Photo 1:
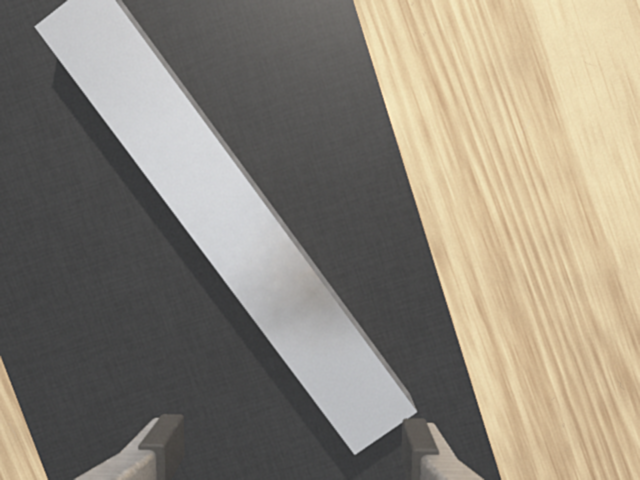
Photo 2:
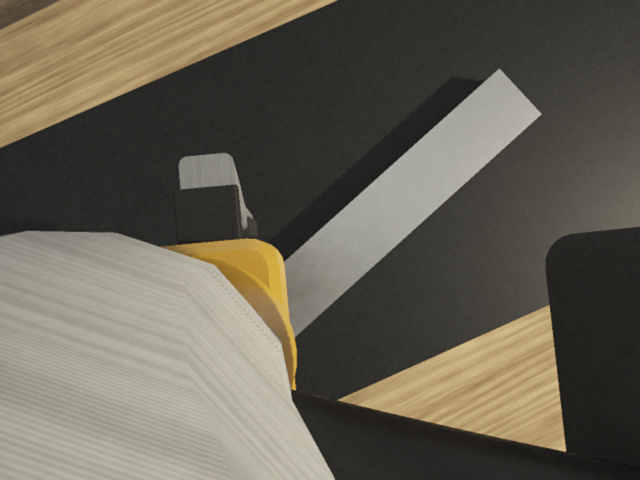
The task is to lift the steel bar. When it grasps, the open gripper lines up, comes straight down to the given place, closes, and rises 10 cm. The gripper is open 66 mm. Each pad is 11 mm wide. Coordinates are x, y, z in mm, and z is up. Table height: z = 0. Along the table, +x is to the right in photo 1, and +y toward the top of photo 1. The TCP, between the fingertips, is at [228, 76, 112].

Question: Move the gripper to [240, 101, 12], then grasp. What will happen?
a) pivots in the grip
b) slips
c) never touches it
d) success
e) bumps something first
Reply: e
